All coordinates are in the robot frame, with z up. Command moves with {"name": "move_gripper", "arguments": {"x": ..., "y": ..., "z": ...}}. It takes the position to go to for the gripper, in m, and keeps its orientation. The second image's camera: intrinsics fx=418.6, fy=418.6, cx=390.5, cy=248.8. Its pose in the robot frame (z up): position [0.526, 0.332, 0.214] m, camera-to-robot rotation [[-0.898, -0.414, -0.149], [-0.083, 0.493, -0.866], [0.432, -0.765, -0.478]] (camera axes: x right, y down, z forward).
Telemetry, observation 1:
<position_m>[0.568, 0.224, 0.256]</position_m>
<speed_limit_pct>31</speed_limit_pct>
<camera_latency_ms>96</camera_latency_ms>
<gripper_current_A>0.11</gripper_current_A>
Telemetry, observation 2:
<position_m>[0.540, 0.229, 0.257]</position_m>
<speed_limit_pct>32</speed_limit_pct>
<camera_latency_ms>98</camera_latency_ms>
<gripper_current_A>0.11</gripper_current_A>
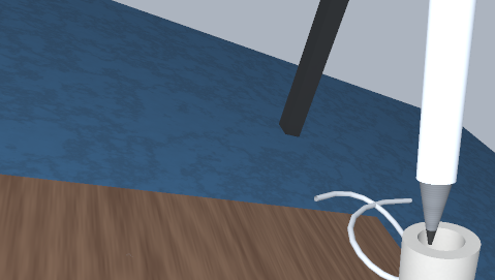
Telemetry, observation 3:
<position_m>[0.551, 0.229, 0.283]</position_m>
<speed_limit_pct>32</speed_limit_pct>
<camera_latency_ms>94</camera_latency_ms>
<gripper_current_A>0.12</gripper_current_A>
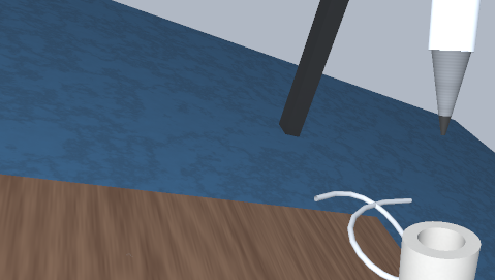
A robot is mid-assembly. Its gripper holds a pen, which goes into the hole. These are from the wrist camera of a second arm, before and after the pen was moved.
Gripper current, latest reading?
0.12 A
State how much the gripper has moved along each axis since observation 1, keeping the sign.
[-0.017, 0.005, 0.027]
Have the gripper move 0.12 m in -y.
{"name": "move_gripper", "arguments": {"x": 0.551, "y": 0.109, "z": 0.283}}
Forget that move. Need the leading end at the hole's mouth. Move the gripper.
{"name": "move_gripper", "arguments": {"x": 0.538, "y": 0.225, "z": 0.258}}
